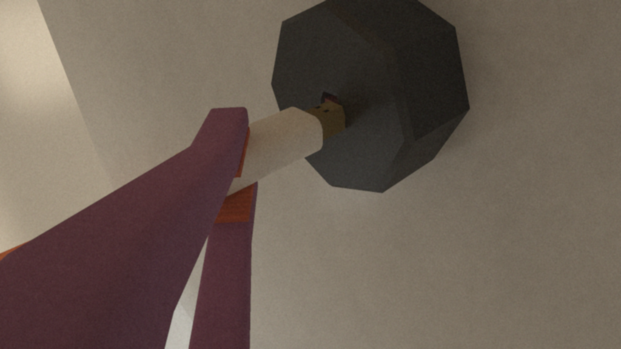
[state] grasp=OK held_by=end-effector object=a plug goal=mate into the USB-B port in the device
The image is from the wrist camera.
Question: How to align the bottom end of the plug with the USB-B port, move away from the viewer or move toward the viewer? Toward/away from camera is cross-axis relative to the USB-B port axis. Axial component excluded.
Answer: away

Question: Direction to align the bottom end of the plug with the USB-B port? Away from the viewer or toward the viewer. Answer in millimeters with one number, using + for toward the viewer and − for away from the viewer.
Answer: -1

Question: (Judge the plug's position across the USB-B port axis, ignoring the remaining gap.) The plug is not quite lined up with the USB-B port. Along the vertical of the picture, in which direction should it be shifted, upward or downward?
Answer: Upward

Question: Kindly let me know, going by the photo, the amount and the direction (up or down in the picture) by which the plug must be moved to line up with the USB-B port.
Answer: Up, 3 mm

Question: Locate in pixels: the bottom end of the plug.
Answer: (336,114)

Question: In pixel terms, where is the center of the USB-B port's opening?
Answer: (330,105)

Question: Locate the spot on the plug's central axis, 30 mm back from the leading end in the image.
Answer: (254,151)

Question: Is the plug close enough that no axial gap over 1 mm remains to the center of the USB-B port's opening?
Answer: yes

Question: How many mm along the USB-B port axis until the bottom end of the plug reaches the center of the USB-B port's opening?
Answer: 0 mm

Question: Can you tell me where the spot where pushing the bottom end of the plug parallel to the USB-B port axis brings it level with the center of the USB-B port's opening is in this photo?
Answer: (336,114)
